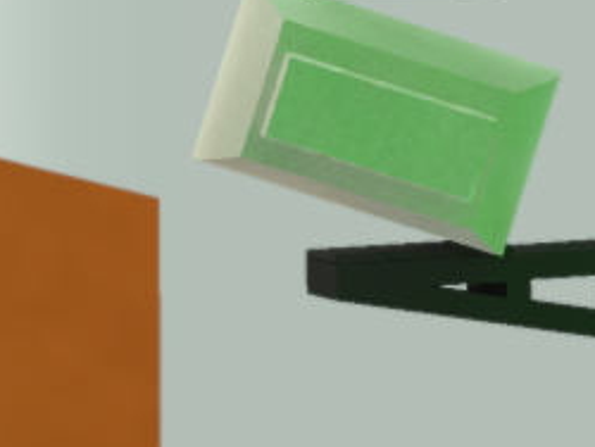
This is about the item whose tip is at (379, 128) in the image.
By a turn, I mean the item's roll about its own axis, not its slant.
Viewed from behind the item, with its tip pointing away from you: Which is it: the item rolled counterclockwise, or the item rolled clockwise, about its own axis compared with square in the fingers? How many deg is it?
20 degrees counterclockwise
